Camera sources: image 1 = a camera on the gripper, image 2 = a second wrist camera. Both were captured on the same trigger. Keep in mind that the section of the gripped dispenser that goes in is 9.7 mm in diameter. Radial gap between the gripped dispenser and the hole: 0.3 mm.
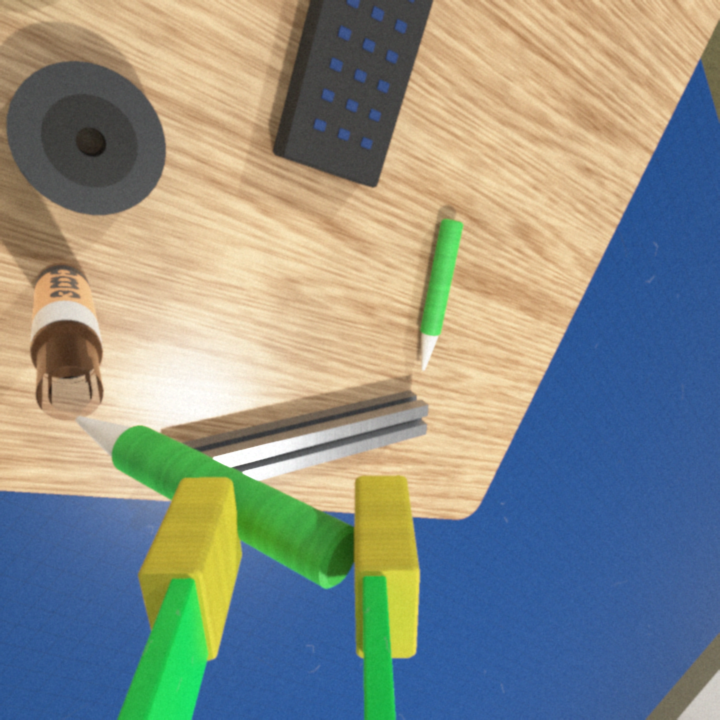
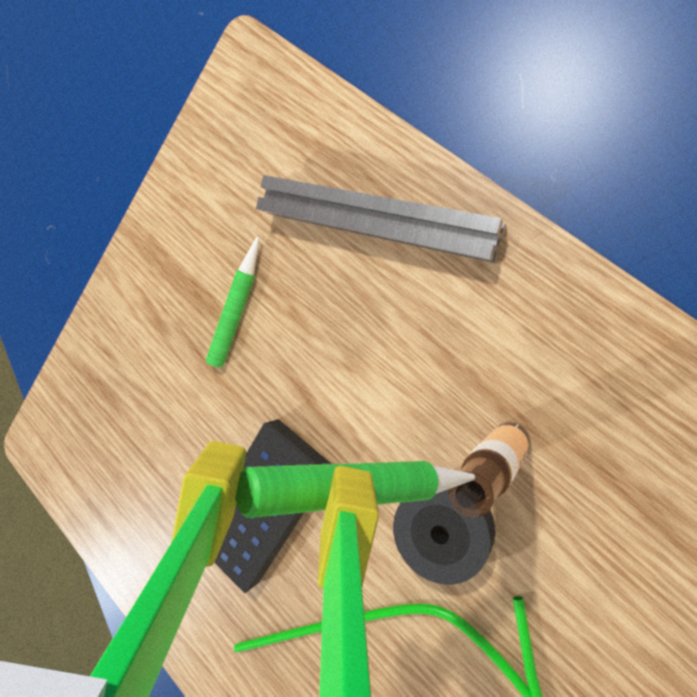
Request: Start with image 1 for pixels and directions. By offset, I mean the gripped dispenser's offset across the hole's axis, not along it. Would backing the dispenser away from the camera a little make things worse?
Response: Yes

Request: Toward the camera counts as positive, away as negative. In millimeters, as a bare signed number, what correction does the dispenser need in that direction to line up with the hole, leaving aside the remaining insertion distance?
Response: 6.7

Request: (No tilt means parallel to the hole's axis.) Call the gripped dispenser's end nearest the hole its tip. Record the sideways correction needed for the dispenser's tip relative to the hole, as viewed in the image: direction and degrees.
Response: Right, 28°

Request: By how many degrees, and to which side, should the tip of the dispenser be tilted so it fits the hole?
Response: 28° to the right

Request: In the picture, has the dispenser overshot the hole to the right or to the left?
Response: It has overshot to the right.
